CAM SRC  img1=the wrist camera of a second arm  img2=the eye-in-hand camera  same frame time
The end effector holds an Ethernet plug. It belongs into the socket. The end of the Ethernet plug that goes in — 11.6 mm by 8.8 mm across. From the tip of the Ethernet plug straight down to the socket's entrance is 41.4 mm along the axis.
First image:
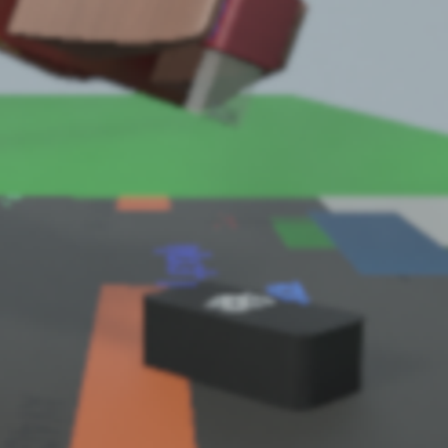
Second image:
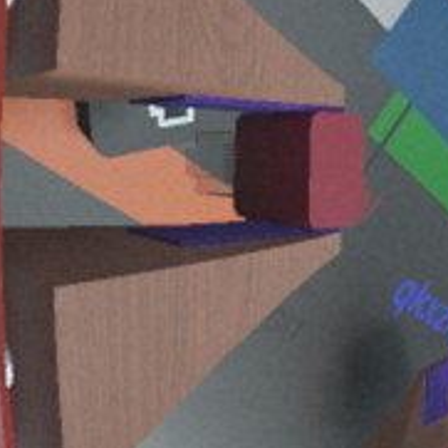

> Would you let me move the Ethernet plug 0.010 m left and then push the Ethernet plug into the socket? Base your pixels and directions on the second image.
No. That move goes the wrong way. Tilt the Ethernet plug's back end 12.6° left and 15.4° down in the image, pivoting on its tip. Twist it 14.5° counterclockwise, as seen from its back end. Shift the Ethernet plug 0.010 m right. Then slide it straight in.
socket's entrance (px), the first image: [241, 302]
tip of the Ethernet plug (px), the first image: [212, 119]
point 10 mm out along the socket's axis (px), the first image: [242, 260]
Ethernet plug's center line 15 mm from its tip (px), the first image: [235, 58]
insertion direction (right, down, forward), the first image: [0.00, 1.00, 0.09]
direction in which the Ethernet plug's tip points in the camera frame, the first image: [-0.35, 0.94, 0.07]
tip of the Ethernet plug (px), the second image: [208, 162]
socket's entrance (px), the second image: [175, 96]
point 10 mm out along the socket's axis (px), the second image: [190, 107]
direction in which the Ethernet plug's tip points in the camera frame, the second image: [-0.68, -0.01, 0.73]
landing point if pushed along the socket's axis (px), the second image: [138, 103]
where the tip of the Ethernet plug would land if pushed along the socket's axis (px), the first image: [210, 295]
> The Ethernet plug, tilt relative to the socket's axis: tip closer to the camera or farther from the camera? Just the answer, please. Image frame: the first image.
closer
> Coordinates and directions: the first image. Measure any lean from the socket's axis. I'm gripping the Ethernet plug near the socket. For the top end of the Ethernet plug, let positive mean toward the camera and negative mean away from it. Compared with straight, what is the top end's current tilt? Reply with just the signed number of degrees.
-3.0
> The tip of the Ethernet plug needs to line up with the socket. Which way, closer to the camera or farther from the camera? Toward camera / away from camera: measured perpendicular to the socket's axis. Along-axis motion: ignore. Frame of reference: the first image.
closer
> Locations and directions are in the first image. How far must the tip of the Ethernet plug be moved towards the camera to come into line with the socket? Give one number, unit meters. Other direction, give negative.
0.007
